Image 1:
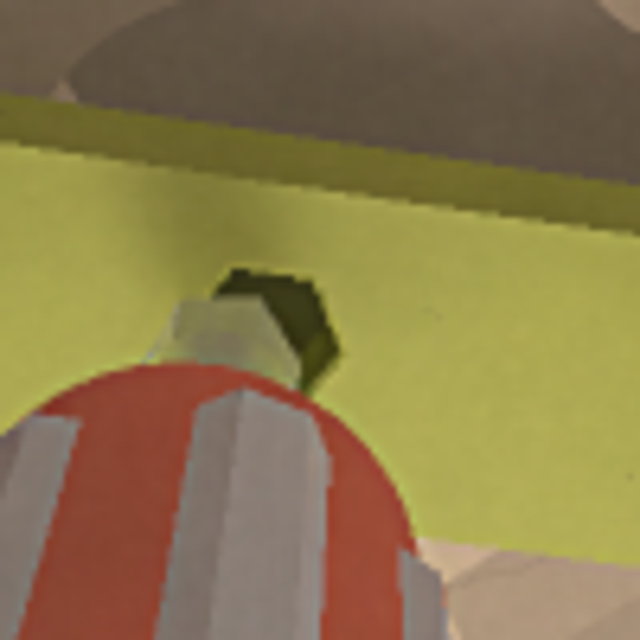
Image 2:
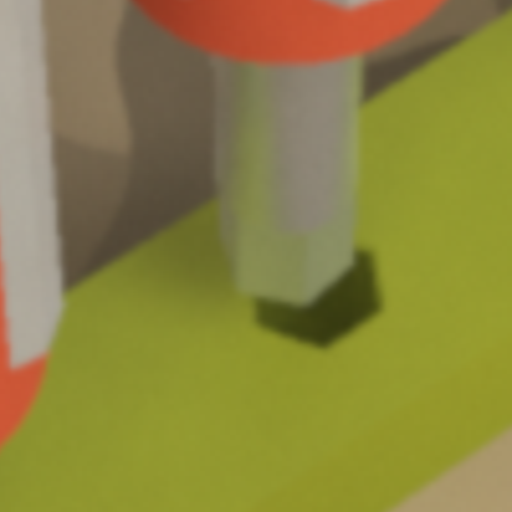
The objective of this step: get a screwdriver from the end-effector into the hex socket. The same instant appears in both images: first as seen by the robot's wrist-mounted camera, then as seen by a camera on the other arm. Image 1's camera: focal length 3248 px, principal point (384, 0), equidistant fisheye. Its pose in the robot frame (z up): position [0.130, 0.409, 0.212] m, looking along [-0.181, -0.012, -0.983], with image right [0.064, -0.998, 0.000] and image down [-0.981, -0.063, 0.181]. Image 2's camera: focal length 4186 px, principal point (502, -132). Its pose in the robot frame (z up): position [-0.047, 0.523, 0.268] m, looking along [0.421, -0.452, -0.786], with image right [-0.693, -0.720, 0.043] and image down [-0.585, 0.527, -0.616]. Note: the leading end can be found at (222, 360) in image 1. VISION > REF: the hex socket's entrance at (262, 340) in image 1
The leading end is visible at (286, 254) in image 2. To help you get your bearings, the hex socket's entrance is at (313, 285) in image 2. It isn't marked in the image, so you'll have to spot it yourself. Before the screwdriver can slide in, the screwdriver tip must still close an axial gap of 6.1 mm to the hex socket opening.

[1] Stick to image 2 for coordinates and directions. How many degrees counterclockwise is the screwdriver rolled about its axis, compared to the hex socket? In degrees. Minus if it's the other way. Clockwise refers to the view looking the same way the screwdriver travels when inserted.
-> 8
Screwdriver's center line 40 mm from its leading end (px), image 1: (183, 590)
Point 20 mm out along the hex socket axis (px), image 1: (250, 438)
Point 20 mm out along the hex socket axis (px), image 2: (316, 126)
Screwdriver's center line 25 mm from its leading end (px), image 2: (287, 46)
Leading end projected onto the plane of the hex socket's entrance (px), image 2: (286, 300)
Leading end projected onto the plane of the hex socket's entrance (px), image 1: (226, 332)
